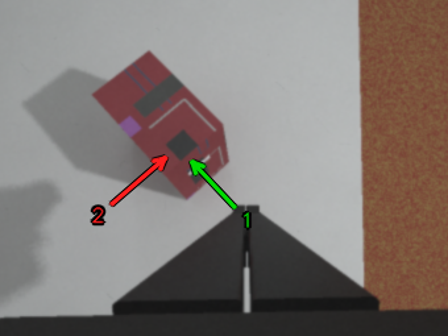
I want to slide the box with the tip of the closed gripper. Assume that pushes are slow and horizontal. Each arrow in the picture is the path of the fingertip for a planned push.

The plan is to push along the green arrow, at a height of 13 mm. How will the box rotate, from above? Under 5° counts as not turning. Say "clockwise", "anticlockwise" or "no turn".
no turn
